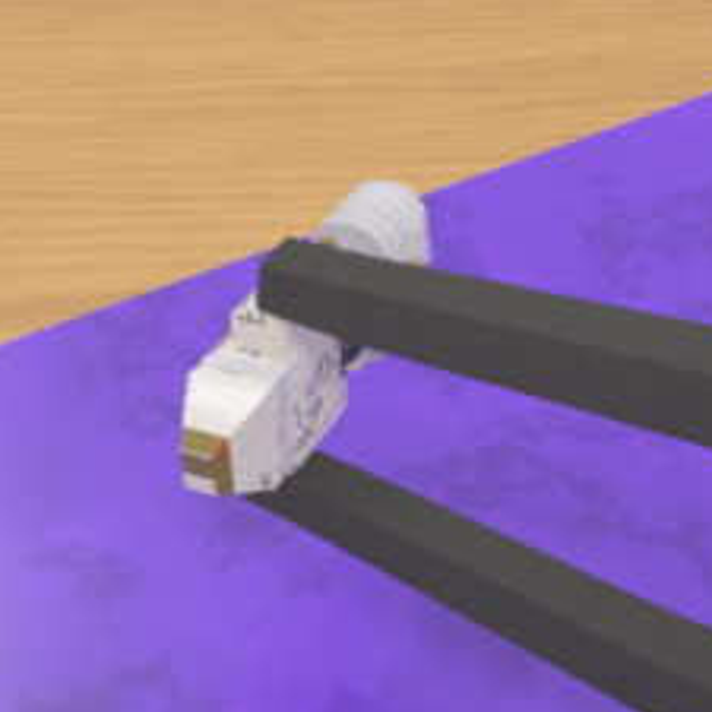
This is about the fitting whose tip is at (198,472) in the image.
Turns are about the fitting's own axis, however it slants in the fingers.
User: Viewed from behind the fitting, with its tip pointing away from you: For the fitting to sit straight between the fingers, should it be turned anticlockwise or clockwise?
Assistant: Anticlockwise
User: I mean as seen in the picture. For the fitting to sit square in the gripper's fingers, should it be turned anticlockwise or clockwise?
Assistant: Clockwise
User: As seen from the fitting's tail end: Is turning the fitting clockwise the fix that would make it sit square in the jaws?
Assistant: No
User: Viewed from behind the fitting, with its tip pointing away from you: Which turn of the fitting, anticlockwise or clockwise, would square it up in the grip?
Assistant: Anticlockwise
